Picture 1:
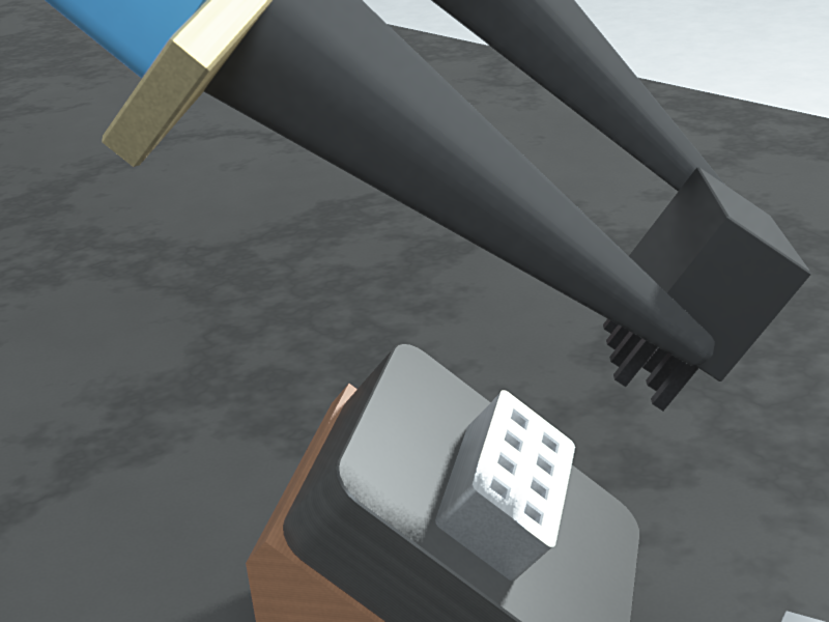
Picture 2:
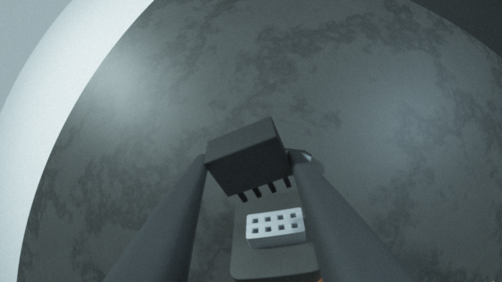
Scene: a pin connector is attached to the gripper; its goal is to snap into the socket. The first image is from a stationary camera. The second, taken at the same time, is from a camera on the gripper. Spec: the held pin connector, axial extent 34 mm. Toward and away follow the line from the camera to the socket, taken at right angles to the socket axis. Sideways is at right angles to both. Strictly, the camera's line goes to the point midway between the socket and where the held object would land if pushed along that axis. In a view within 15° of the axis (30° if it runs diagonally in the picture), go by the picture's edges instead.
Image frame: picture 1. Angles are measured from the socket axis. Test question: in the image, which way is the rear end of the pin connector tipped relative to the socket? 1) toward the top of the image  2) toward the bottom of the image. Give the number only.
1

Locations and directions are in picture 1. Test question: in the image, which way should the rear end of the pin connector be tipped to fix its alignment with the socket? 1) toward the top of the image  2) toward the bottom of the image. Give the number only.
2

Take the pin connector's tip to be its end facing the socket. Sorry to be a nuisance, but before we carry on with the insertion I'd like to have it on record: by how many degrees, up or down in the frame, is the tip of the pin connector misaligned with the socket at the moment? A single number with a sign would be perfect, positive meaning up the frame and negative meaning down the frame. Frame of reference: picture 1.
-7°

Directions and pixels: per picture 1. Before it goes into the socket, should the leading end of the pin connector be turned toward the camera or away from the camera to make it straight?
away

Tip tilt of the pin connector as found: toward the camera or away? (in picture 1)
As found, the tip is tilted 9° toward the camera.
